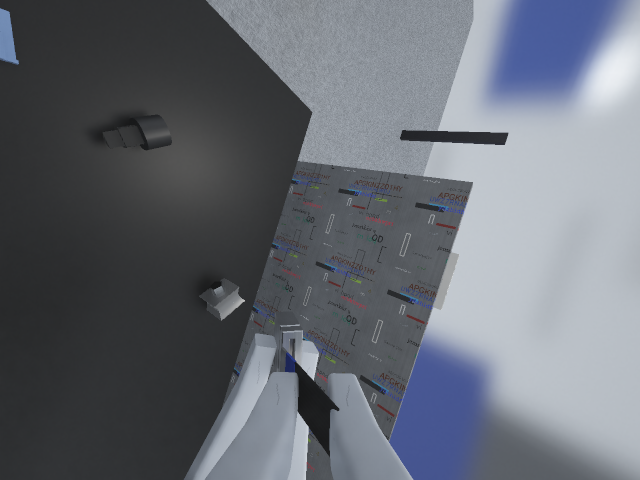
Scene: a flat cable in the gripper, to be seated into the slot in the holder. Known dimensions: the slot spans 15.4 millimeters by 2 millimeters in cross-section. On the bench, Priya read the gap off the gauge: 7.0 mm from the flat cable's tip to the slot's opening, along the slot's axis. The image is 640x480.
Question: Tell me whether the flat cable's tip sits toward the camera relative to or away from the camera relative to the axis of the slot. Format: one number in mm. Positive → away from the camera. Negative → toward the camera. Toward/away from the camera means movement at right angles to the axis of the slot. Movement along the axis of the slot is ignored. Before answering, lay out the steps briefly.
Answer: Leading end at (281, 366), slot at (291, 358)
Gap along the axis ≈ 7.0 mm
Pushed straight in, it lands at (278, 356)
Its miss has a component of 7.6 px toward the camera
Scale that way ≈ 2.45 px/mm
Offset = 7.6 / 2.45 = 3.1 mm
Answer: -3.1

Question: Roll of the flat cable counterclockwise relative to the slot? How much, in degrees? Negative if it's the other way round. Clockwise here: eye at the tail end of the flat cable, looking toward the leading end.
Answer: 1

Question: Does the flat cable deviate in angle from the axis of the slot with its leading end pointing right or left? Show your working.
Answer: Leading end at (281, 366)
20 mm back along its center line: (310, 403)
If it were straight, that would be at (291, 405)
The difference has a component of 19.2 px right
At about 3.75 px/mm, that's 19.2 / 3.75 = 5.1 mm
Its tail end leans asin(5.1 / 20) = 15° that way, so its leading end points left
Answer: left

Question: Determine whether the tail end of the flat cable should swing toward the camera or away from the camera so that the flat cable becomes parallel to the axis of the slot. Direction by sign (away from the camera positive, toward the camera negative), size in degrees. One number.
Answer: -8

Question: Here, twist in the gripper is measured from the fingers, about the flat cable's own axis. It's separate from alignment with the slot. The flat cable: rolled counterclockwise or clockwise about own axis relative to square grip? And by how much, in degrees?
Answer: clockwise, 2°

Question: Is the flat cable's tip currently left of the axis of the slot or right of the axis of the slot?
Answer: left

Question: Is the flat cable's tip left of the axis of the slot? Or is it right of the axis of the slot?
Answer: left

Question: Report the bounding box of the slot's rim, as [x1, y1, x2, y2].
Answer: [287, 339, 295, 378]

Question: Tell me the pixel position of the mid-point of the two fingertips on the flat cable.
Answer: (312, 392)

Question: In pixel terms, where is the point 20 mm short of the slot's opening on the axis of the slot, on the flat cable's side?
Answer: (303, 392)

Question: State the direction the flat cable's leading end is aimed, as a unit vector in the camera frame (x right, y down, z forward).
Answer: [-0.55, -0.11, 0.82]

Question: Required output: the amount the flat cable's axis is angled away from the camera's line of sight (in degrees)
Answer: 41°

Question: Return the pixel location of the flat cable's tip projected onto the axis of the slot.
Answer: (295, 368)
